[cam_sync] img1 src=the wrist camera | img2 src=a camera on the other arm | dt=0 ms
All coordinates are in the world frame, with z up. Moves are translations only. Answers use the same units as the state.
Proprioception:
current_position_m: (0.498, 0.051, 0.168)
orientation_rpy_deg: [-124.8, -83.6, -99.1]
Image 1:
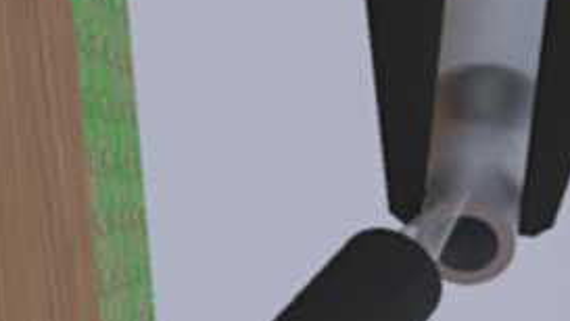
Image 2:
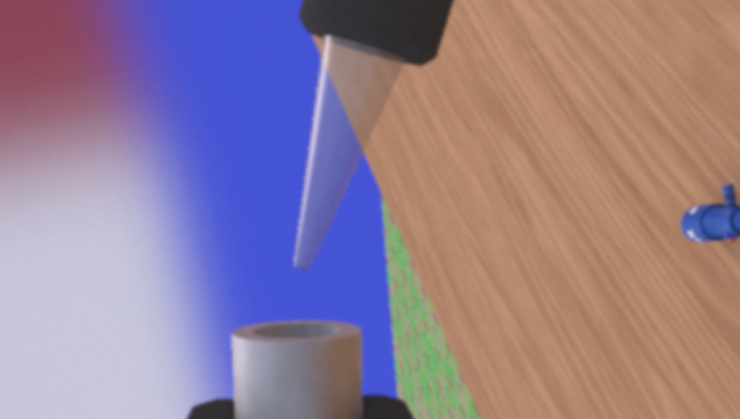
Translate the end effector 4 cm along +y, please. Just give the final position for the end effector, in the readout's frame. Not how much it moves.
(0.498, 0.091, 0.168)

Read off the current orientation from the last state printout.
[-124.8, -83.6, -99.1]
